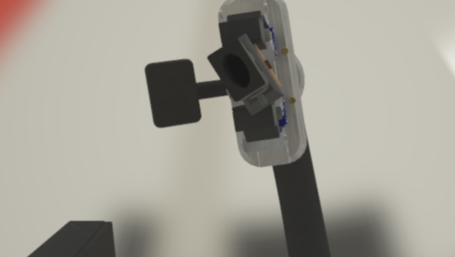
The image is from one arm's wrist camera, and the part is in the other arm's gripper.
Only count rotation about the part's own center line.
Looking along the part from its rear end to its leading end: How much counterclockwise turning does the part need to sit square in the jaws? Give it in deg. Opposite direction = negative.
+24

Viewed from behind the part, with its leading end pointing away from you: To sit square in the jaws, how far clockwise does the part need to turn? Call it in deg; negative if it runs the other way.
-24

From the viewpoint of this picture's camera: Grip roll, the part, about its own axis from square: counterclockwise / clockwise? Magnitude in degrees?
counterclockwise, 24°

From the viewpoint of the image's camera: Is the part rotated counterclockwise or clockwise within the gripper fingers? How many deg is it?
counterclockwise, 24°

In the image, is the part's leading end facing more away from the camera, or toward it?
toward
